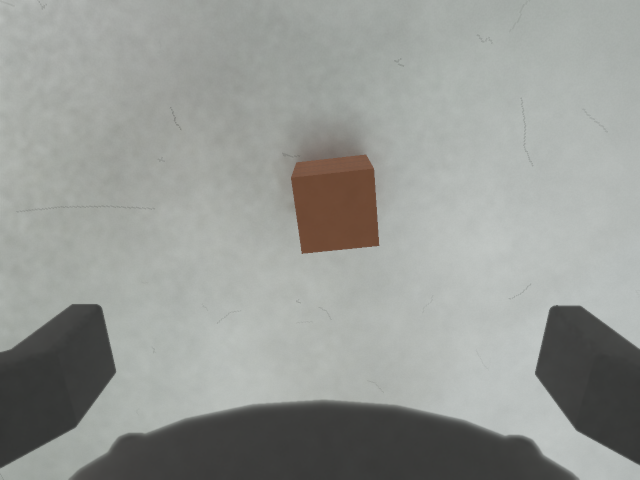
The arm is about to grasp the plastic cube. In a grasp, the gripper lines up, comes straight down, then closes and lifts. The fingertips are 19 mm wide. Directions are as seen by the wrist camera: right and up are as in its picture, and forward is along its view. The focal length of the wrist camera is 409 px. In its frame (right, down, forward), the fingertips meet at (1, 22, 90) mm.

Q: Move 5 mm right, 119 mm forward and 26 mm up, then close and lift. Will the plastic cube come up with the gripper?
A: Yes
